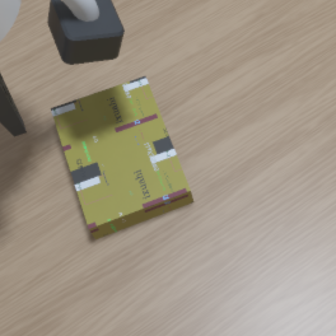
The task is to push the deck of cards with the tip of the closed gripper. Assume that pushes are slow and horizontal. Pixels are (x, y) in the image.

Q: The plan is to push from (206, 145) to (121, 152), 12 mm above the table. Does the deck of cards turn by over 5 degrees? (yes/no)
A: no
